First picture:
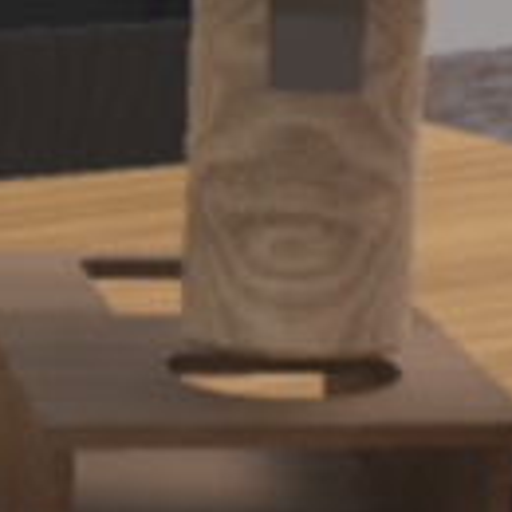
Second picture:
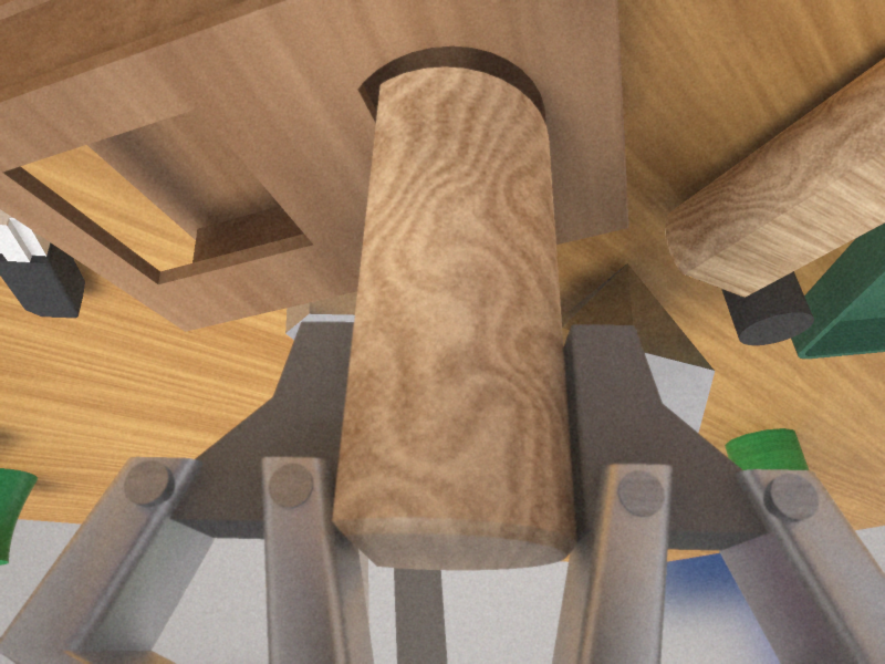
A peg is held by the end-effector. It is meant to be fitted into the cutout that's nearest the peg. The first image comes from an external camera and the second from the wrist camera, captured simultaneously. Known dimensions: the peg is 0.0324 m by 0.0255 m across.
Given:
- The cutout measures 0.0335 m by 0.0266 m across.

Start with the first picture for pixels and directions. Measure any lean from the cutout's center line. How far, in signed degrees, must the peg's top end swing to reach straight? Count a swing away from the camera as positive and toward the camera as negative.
-6.1°
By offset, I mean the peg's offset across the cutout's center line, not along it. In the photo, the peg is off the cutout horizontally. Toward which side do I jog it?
The left side
